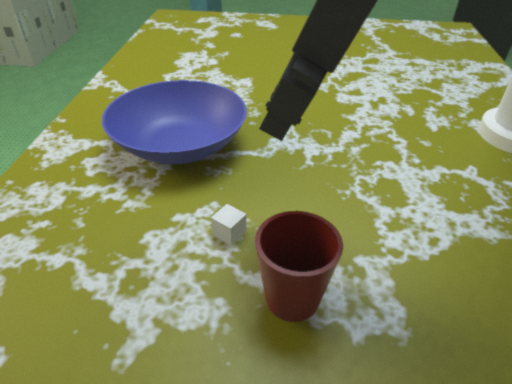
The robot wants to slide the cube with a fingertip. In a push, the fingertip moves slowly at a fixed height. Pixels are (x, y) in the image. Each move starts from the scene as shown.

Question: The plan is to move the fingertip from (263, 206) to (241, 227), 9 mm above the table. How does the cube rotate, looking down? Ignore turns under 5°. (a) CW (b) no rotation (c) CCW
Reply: a

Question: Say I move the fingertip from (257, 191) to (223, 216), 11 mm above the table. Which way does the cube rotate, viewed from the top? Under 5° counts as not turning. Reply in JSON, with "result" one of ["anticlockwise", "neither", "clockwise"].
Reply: {"result": "anticlockwise"}

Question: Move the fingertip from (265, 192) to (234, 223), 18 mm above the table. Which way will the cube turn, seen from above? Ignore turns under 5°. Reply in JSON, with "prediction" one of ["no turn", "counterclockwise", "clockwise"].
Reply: {"prediction": "clockwise"}

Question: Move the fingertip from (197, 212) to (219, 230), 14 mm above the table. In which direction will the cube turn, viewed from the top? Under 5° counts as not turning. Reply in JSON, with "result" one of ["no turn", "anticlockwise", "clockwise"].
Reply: {"result": "anticlockwise"}

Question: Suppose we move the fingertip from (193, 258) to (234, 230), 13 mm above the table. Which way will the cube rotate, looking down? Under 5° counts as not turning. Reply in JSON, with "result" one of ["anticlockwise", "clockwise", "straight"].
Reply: {"result": "anticlockwise"}
